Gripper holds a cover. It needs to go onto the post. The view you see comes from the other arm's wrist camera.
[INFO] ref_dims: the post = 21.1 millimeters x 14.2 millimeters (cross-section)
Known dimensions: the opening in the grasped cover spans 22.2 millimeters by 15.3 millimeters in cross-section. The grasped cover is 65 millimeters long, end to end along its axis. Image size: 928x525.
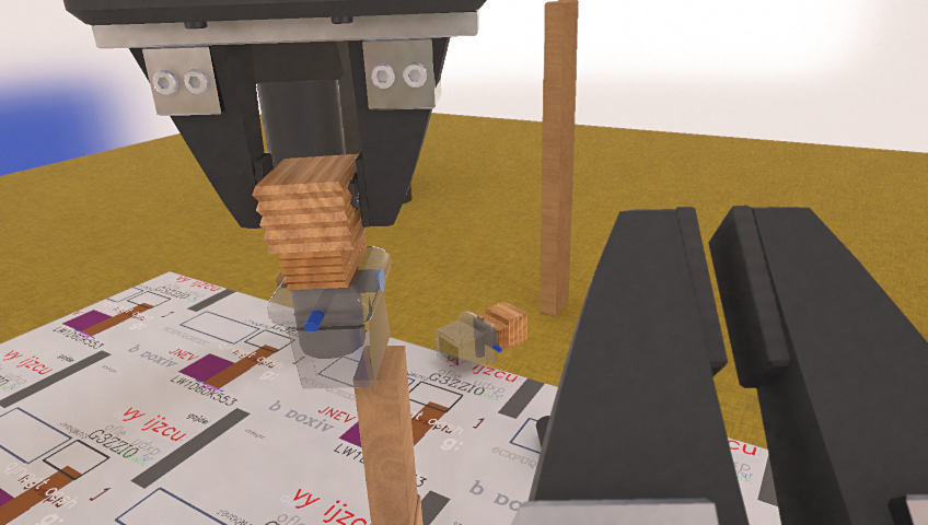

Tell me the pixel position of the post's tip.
(380, 362)

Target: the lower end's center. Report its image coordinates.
(348, 359)

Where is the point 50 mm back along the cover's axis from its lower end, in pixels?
(319, 217)

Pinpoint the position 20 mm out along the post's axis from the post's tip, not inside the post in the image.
(374, 309)

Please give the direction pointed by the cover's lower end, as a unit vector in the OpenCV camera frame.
[0.09, 0.89, 0.45]

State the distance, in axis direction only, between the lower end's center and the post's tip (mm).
4 mm

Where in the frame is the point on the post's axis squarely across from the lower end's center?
(379, 352)

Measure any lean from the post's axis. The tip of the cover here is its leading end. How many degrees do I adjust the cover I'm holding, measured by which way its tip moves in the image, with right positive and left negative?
-3°

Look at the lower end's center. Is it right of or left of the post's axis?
left

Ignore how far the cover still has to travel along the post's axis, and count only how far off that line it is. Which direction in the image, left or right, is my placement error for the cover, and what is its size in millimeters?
Left, 10 mm

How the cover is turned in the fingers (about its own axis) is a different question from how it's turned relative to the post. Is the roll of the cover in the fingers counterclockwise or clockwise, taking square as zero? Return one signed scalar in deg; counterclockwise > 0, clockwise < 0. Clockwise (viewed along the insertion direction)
-1

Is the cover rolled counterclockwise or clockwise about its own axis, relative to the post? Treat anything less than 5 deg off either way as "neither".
neither

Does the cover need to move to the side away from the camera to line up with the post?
Yes

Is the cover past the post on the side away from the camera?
No

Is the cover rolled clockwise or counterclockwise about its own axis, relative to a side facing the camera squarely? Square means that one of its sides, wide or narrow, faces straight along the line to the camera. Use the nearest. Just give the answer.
clockwise
